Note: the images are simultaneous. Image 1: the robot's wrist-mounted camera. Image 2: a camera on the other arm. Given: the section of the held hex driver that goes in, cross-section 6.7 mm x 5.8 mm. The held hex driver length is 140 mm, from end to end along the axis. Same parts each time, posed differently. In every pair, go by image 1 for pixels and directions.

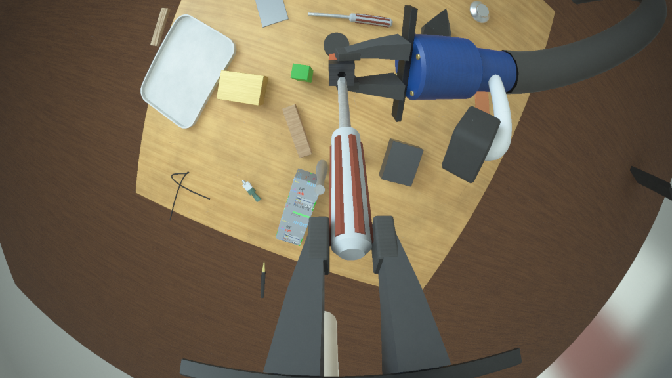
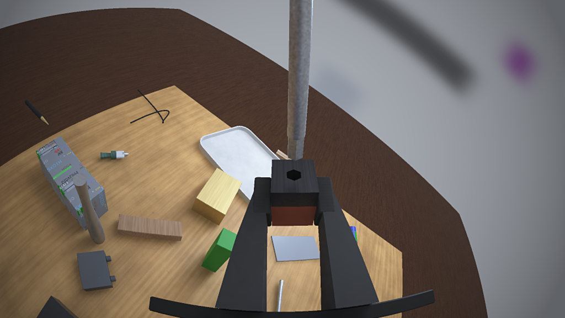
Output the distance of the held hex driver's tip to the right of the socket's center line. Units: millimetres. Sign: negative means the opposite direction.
0
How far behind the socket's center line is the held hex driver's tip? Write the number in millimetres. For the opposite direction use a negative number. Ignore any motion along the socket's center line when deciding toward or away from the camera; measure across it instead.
0
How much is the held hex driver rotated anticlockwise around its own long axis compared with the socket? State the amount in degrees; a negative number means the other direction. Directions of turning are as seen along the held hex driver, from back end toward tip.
0

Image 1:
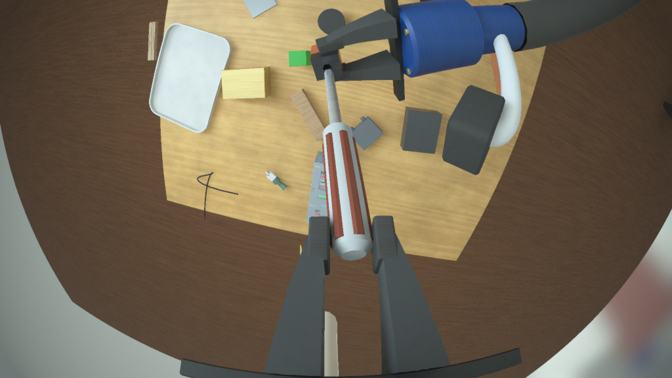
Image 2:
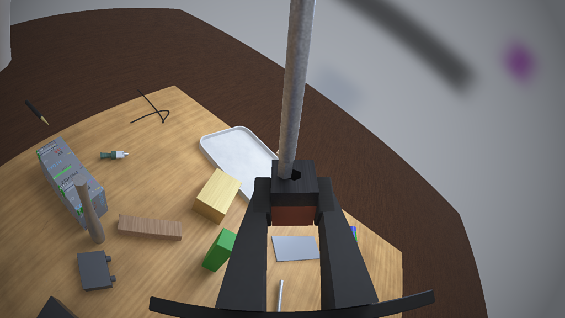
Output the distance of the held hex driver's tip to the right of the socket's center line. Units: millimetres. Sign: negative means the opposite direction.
1
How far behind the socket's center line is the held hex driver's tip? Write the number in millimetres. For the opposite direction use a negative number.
4
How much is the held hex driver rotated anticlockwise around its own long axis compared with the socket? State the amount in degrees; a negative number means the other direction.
-7

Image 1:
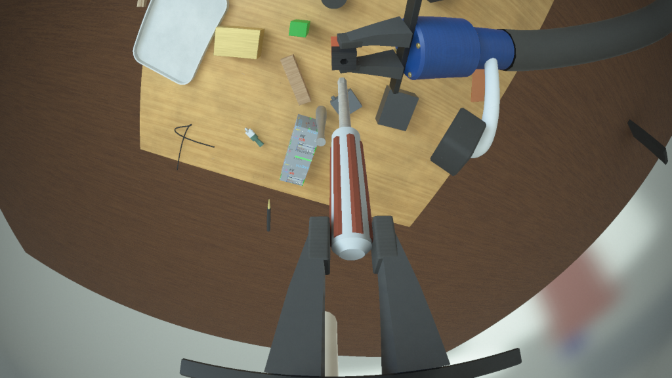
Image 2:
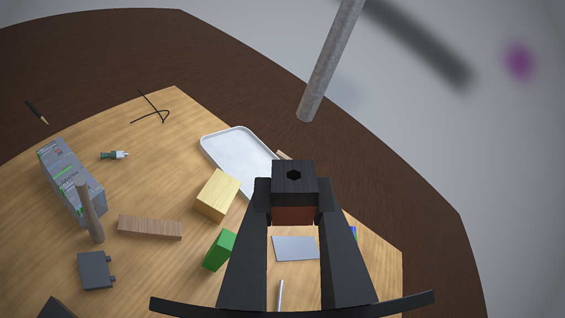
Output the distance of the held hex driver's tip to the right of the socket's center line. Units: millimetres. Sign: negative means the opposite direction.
-3
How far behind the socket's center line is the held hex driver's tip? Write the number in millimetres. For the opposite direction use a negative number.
-3
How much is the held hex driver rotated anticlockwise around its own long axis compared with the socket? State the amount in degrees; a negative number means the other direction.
7
